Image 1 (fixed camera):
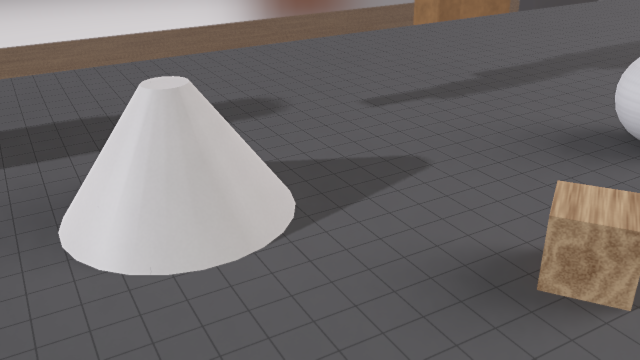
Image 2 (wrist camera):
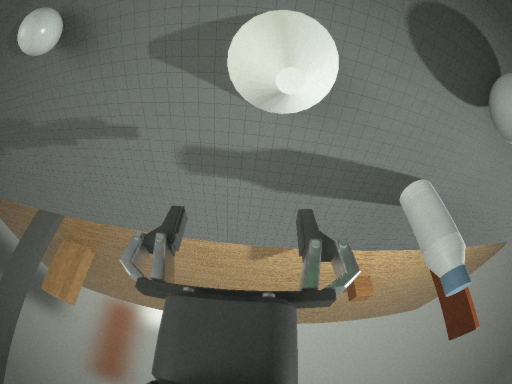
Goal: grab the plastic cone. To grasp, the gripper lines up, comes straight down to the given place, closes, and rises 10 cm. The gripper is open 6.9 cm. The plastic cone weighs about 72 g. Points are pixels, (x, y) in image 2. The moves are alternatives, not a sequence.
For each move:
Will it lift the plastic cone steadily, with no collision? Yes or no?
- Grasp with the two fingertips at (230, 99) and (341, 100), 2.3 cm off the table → No
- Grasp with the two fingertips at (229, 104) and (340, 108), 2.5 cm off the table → No
